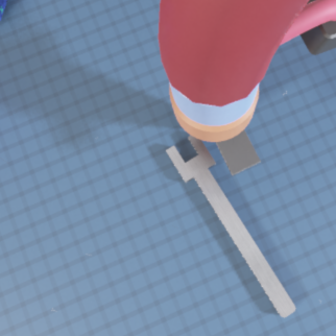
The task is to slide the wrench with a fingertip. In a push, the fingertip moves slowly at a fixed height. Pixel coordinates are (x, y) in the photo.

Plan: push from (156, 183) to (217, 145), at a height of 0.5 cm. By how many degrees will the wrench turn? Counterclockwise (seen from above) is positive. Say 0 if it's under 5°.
-24
